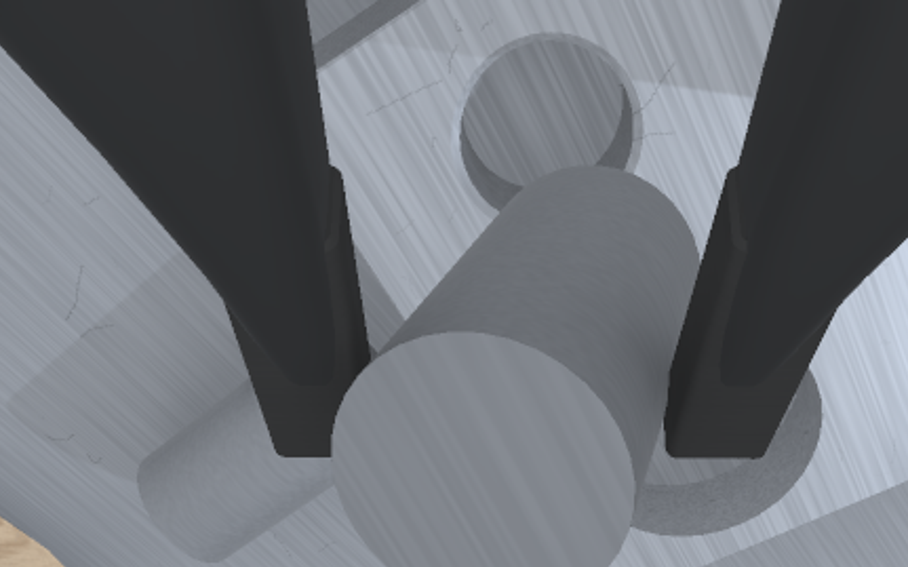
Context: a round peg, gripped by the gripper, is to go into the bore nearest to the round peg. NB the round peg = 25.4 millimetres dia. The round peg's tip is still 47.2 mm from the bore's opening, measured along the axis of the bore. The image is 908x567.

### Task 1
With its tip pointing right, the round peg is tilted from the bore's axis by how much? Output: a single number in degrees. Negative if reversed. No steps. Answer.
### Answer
14
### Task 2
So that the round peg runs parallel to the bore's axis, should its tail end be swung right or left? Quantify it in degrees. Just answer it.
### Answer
right, 14°
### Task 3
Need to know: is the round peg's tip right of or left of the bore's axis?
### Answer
right
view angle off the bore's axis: 17°
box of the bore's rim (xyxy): [460, 43, 634, 226]
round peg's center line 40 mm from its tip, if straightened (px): [623, 471]
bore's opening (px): [546, 139]
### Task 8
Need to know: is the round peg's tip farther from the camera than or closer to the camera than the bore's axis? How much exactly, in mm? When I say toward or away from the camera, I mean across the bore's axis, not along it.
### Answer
farther, 2.2 mm
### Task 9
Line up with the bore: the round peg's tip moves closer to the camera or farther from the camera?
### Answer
closer
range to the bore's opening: 17.4 cm
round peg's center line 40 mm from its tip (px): [502, 438]
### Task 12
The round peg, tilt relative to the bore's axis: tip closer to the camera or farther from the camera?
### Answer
farther
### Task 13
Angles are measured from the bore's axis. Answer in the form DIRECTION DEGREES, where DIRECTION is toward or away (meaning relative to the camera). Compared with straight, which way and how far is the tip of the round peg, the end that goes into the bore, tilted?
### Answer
away 7
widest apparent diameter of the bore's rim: 186 px
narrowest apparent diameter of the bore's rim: 173 px
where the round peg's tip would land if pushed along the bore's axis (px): [565, 151]
